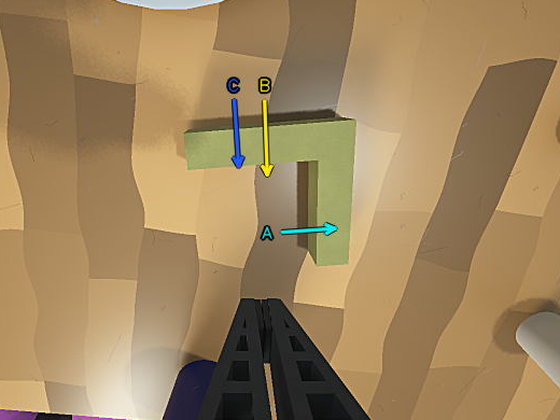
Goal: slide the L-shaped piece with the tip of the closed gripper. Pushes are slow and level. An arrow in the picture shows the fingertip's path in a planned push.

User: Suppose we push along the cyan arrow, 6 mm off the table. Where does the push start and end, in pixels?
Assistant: From (282, 232) to (334, 228)

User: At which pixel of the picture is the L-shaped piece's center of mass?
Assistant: (293, 171)

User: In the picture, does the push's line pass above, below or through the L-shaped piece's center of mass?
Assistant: Below it

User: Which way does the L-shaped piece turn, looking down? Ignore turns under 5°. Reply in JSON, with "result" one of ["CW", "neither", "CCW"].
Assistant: {"result": "CCW"}
